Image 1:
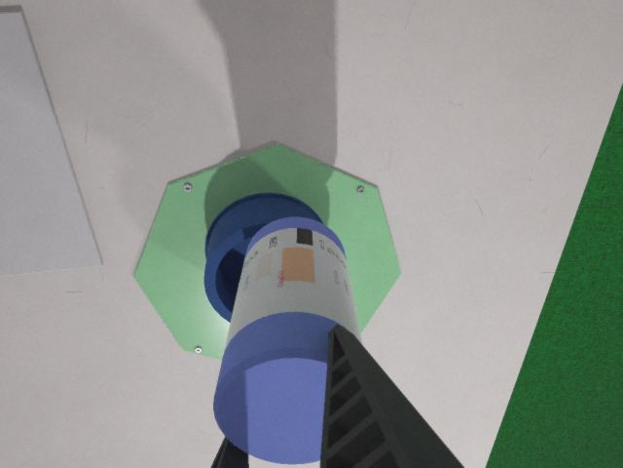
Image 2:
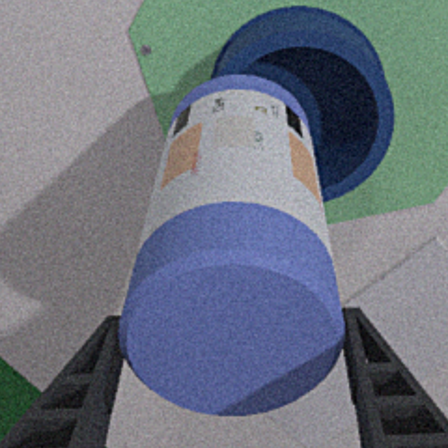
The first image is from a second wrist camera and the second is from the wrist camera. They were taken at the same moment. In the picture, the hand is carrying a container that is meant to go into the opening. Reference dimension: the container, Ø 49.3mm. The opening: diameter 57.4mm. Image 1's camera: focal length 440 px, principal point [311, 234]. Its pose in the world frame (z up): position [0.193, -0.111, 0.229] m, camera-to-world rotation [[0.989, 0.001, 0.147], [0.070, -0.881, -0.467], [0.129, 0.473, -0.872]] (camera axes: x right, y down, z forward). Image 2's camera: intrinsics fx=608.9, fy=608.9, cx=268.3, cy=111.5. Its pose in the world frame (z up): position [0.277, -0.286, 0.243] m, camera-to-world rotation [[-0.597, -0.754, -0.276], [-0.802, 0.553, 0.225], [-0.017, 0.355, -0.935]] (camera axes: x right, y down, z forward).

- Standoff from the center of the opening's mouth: 9.0 mm
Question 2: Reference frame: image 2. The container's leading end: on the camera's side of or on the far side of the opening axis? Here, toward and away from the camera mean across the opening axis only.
Far side
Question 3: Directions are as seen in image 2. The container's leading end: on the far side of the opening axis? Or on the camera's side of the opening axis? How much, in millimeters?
2.6 mm to the far side
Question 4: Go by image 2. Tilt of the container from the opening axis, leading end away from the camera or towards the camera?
Towards
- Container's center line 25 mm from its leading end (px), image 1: [295, 288]
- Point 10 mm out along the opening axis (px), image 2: [300, 133]
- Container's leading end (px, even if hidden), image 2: [239, 136]
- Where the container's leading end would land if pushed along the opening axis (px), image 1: [294, 251]
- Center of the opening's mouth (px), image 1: [270, 281]
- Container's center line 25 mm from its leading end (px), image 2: [238, 174]
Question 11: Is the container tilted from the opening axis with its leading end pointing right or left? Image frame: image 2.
Left
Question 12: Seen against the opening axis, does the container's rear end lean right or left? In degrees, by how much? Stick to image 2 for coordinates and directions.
3° right
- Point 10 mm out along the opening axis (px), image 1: [271, 292]
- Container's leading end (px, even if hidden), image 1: [295, 260]
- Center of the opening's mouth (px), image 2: [300, 122]
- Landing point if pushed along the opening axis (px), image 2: [241, 126]
